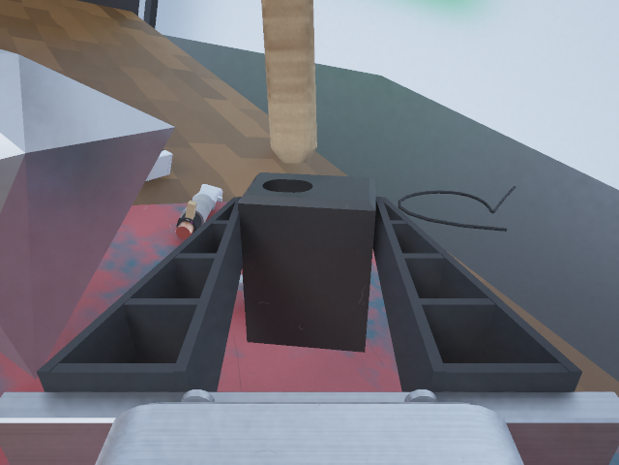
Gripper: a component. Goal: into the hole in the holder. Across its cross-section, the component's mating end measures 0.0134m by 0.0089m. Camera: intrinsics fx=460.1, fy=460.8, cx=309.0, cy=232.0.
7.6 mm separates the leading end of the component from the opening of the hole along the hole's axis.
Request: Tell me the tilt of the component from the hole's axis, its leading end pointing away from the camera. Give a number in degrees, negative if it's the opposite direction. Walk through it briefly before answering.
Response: If it were straight, the component would be seen about 72° from end-on
It's seen about 76° from end-on
Its rear end leans 76 - 72 = 4° further from the camera, so its leading end points nearer to the camera
So: -4

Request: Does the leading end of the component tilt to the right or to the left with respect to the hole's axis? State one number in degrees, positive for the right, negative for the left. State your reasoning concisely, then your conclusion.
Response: Leading end at (294, 160)
30 mm back along its center line: (289, 49)
If it were straight, that would be at (293, 50)
The difference has a component of 4.1 px to the left
At about 3.8 px/mm, that's 4.1 / 3.8 = 1.1 mm
Its rear end leans asin(1.1 / 30) = 2° that way, so its leading end points to the right
So: +2
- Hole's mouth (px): (287, 185)
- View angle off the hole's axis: 69 degrees
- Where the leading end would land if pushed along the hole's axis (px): (294, 185)
